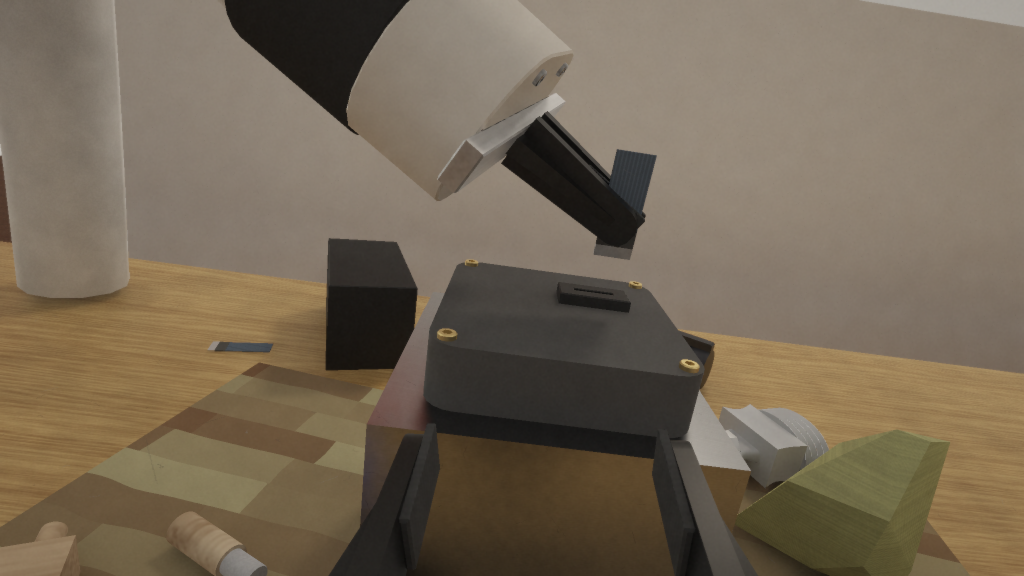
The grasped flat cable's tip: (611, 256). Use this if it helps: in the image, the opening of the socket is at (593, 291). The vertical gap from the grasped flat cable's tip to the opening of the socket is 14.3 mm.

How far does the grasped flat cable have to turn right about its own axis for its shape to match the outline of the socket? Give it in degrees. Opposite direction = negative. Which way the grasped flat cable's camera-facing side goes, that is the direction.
1
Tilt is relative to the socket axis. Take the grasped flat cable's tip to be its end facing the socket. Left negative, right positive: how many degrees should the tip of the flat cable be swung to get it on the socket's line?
2°
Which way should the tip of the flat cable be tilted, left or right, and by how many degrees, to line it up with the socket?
Right, 2 degrees
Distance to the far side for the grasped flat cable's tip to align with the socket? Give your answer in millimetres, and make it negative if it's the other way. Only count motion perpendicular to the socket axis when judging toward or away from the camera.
3.2
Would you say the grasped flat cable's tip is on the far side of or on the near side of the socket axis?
Near side
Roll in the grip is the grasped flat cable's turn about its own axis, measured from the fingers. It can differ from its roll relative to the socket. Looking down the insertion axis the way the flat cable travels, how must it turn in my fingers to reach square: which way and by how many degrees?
Clockwise, 12 degrees
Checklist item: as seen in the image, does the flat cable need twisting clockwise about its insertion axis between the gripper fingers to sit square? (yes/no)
Yes
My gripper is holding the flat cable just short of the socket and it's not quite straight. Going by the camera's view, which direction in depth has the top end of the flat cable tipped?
Toward the camera
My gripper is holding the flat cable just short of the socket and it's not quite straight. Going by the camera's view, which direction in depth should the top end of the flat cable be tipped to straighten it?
Away from the camera
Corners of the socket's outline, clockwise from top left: (574, 287), (612, 293), (613, 295), (574, 289)
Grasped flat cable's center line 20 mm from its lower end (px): (624, 201)
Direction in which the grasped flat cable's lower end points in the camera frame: [-0.14, 0.88, 0.45]
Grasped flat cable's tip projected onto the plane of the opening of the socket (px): (603, 296)
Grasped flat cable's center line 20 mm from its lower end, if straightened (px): (622, 199)
